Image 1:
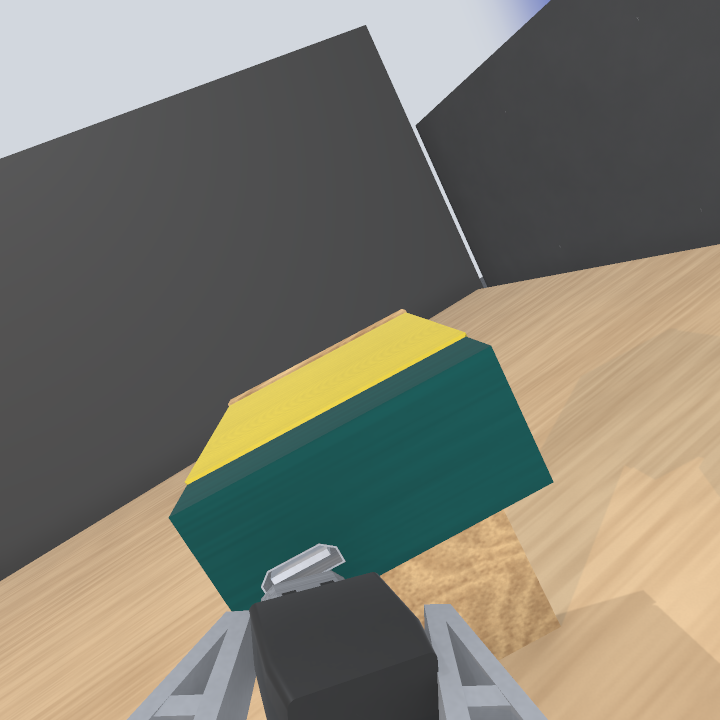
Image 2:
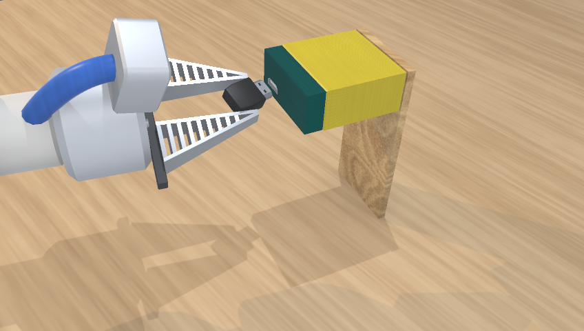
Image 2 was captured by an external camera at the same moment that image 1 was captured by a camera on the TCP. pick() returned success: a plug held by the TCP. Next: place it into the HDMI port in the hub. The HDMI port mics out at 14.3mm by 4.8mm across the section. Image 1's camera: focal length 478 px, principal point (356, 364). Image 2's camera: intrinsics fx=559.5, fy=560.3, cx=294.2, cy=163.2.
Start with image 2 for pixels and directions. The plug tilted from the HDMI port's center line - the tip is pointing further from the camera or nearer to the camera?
further
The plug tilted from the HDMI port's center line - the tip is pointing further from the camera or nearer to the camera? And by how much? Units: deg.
further, 14 deg
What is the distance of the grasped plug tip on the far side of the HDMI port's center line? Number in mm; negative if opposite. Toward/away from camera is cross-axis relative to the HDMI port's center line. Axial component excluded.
0.4
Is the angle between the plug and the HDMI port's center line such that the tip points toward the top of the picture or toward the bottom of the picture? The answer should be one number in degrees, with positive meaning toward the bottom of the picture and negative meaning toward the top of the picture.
-9
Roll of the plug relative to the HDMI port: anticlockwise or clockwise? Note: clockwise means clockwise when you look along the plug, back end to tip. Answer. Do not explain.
clockwise
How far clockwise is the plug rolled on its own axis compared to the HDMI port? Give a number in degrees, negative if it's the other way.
25
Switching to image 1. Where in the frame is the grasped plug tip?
(303, 590)
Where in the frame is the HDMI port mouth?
(300, 569)
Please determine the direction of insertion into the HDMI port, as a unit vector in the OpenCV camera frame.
[-0.11, -0.18, 0.98]
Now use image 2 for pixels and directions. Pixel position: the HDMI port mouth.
(272, 85)
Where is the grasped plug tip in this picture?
(266, 87)
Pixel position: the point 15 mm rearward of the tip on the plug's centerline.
(248, 95)
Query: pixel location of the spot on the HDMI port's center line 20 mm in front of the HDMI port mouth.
(244, 91)
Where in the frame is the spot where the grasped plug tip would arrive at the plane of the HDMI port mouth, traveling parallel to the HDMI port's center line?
(272, 86)
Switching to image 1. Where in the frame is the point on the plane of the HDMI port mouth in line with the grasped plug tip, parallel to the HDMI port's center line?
(303, 572)
